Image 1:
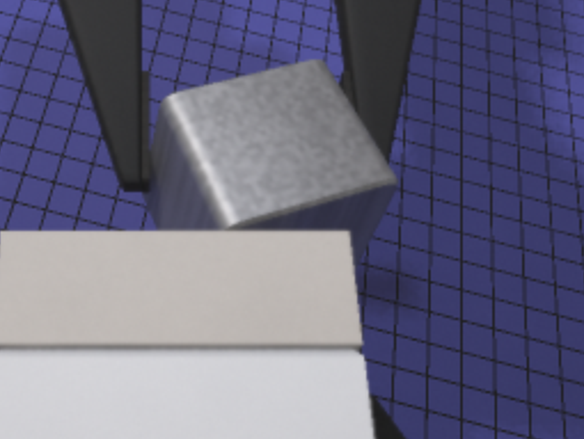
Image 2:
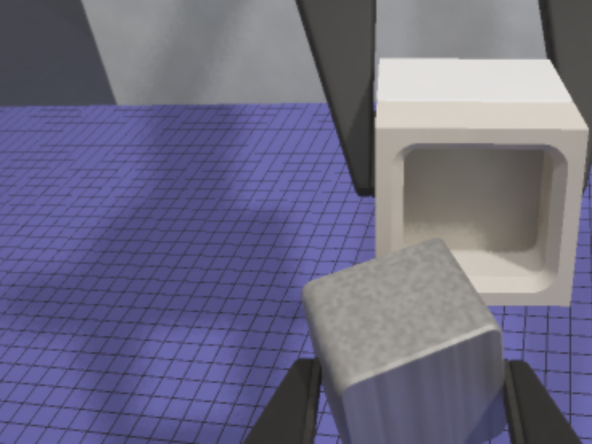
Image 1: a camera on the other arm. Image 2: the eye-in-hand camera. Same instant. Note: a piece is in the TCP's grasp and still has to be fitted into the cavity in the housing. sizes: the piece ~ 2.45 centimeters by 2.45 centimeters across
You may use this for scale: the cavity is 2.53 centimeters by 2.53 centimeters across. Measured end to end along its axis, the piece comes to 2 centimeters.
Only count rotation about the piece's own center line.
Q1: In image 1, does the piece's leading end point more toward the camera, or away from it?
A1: toward
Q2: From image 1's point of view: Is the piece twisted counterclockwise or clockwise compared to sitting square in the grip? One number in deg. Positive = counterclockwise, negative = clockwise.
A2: -7
